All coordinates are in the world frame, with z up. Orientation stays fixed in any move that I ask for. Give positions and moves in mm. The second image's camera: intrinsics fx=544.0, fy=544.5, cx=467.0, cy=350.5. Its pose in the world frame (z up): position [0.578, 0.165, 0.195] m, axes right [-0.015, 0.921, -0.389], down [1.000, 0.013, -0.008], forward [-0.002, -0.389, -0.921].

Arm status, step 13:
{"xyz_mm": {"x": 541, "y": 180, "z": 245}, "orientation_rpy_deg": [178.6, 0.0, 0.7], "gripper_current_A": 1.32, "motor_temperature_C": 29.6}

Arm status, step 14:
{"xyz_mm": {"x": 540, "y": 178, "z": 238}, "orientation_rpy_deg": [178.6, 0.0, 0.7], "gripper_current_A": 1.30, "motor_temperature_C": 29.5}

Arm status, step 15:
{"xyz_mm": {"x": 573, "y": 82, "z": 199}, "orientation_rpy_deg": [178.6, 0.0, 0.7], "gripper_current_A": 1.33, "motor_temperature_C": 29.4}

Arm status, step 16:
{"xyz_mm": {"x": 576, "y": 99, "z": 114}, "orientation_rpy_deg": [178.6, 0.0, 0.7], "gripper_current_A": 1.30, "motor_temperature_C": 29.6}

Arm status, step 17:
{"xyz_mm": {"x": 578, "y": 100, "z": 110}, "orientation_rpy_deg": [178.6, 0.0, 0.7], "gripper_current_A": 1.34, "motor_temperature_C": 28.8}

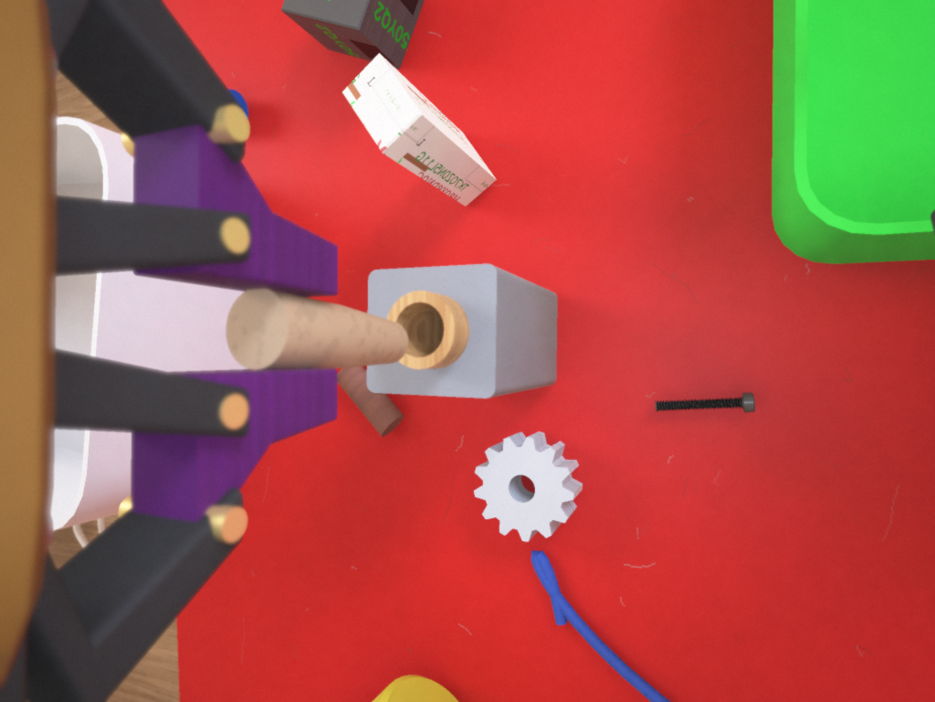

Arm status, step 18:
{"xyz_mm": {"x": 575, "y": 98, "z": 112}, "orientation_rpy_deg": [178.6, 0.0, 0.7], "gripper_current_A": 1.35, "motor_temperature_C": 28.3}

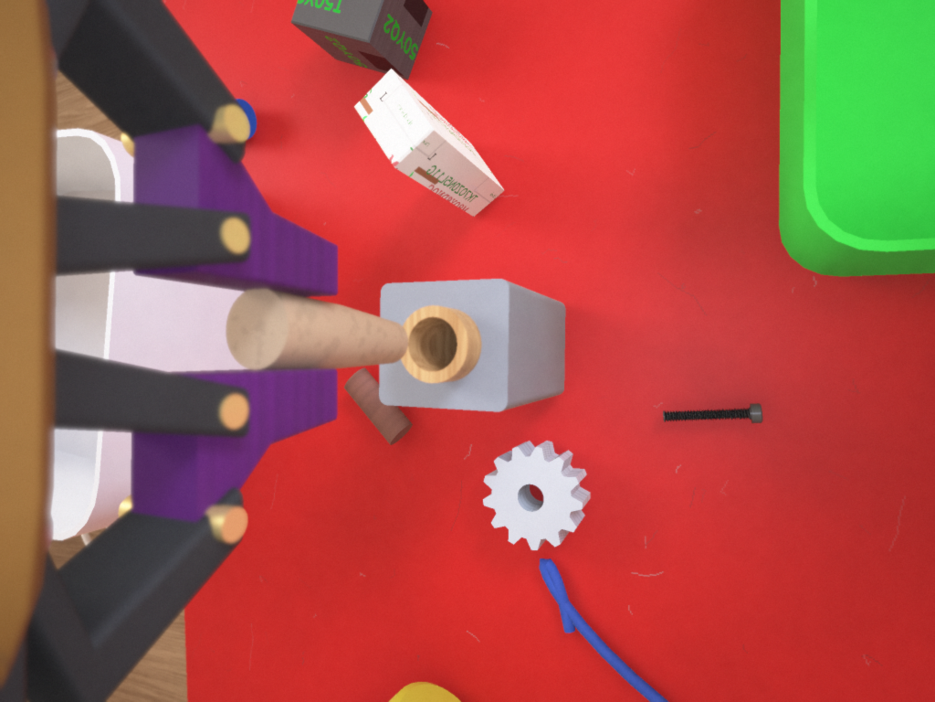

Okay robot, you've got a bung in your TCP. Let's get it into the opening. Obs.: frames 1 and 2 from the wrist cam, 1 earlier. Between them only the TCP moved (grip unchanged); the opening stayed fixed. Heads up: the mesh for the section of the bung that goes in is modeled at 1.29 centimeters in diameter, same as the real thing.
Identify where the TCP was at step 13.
{"x": 541, "y": 180, "z": 245}

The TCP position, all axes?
{"x": 575, "y": 98, "z": 112}

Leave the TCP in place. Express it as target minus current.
{"x": 0, "y": 0, "z": 0}
